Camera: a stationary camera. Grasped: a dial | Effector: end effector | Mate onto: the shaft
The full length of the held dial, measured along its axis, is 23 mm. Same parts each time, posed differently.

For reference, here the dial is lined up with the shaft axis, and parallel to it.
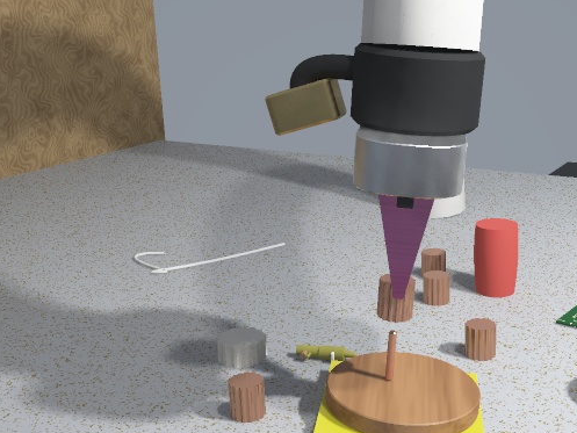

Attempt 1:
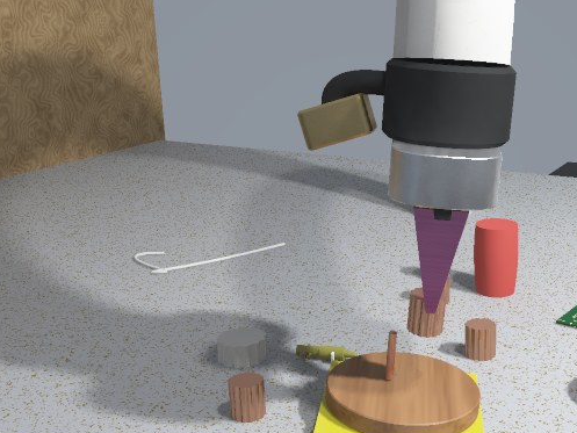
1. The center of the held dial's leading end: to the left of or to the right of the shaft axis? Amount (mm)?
right, 18.9 mm
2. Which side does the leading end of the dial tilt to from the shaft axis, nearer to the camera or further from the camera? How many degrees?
further, 3°
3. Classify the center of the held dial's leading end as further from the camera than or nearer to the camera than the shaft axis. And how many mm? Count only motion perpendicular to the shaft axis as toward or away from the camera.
nearer, 0.5 mm
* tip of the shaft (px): (393, 331)
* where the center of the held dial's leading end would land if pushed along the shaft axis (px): (424, 334)
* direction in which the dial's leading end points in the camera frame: [-0.08, 0.94, 0.33]

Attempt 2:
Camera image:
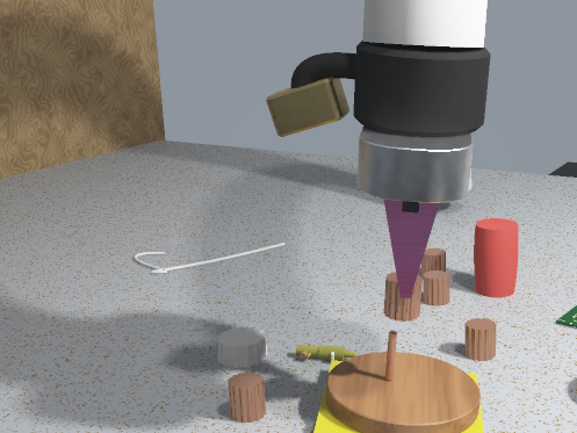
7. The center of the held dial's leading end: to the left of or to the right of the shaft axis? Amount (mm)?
right, 4.3 mm
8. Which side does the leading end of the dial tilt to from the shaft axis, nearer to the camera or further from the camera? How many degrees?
further, 3°
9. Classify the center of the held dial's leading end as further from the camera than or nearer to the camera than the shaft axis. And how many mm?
nearer, 2.8 mm
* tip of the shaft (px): (393, 331)
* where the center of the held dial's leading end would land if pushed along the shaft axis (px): (400, 333)
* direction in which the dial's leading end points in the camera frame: [-0.05, 0.95, 0.32]
